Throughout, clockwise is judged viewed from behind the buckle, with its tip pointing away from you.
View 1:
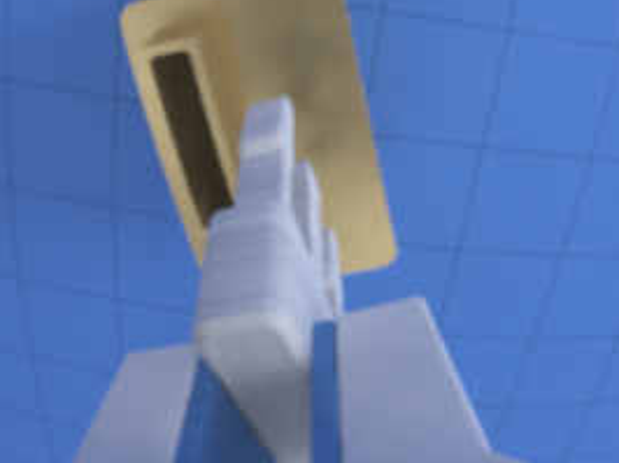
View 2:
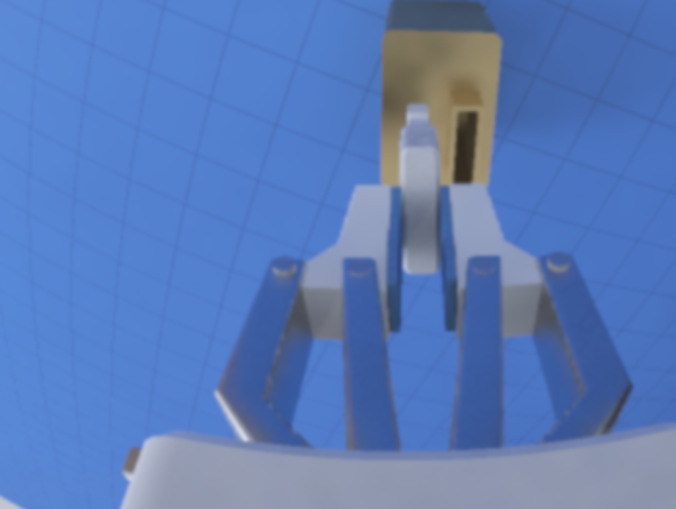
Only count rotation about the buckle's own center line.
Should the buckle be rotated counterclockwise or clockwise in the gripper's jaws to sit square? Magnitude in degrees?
0°
